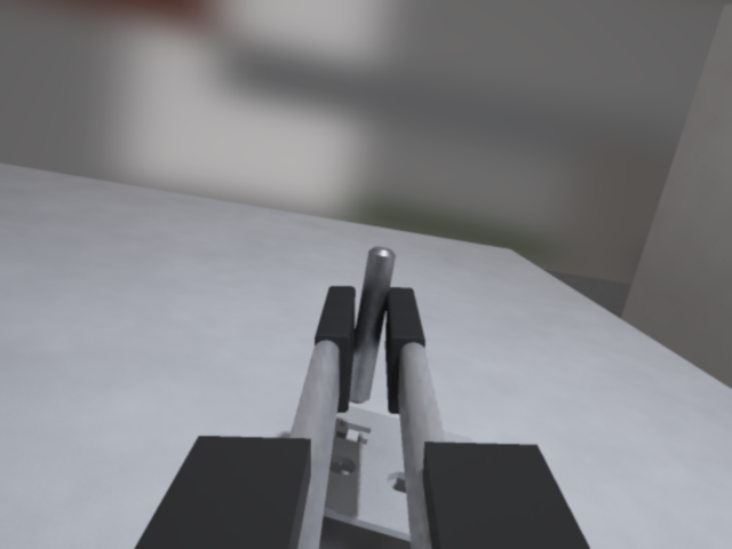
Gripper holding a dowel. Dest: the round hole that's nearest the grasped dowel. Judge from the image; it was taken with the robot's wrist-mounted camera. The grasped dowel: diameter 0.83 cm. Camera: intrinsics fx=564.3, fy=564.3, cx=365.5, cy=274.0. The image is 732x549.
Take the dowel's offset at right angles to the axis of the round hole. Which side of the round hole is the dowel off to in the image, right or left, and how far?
Right, 0.7 mm
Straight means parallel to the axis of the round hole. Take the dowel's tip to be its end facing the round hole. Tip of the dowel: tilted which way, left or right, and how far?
2° to the right
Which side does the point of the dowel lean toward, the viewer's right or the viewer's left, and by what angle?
The viewer's right, 2°
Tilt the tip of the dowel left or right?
Left
